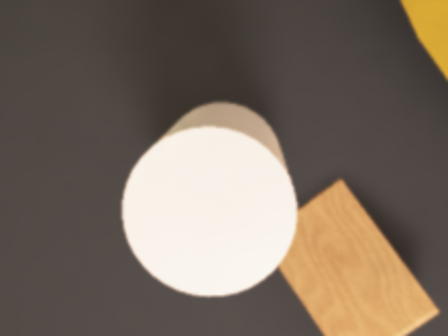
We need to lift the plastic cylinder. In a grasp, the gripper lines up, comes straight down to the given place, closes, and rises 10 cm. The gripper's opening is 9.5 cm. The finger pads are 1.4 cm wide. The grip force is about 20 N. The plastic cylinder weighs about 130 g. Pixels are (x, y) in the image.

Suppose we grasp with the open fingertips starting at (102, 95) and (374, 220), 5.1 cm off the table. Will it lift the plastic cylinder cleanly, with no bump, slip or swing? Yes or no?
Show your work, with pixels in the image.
Way in: clear.
The fingers overlap it by 3.2 cm from their tips.
Width at the pads: 4.5 cm
Once gripped, the pads press on it about 15° from head-on.
Weight: about 130 g
Center of mass: (217, 183), 1.2 cm horizontally from the middle of where it's gripped
The pads can hold that.
Answer: Yes
